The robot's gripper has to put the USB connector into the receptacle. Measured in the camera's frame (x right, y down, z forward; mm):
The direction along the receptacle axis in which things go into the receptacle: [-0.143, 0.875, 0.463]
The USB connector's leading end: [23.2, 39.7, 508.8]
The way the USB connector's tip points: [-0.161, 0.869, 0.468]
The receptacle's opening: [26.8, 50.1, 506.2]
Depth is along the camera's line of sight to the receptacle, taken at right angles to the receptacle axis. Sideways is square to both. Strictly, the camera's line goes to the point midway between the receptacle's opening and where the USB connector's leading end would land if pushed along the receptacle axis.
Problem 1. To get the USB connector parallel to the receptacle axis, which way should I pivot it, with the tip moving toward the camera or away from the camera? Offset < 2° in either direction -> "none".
none

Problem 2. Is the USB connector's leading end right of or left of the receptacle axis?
left

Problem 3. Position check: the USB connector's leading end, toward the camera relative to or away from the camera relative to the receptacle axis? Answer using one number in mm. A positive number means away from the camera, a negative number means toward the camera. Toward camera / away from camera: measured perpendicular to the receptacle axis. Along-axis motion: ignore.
6.4

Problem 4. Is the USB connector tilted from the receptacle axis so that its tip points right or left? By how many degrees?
left, 1°
